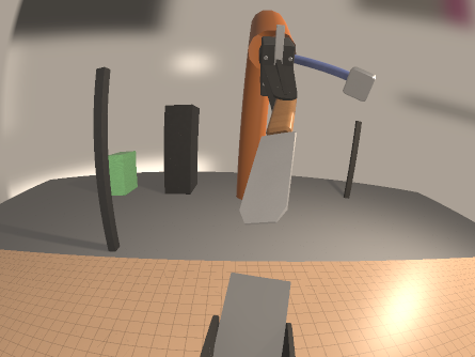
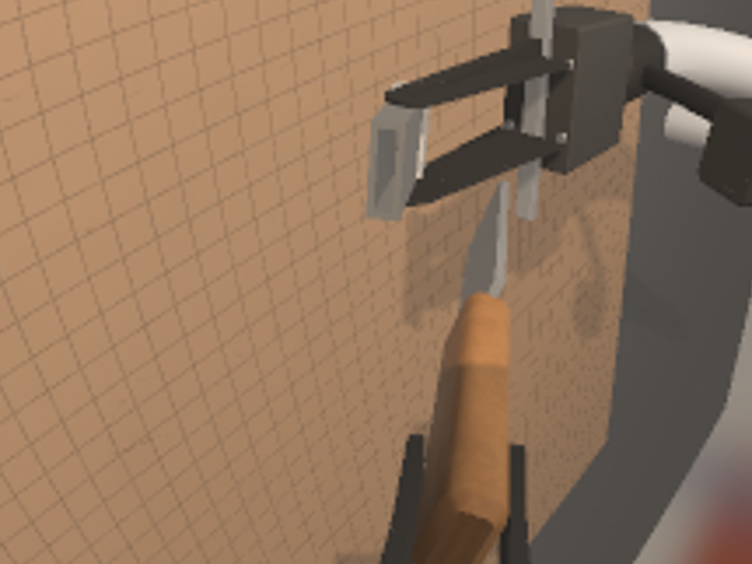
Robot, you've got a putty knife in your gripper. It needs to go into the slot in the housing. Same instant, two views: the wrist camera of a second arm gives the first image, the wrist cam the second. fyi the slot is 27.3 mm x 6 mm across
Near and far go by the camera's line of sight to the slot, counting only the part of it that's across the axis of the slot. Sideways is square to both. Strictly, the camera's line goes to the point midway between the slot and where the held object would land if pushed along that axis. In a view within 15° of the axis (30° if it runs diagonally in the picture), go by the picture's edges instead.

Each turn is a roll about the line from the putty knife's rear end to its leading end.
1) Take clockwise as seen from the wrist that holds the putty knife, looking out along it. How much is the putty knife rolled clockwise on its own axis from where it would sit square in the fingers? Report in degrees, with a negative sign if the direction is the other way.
+19
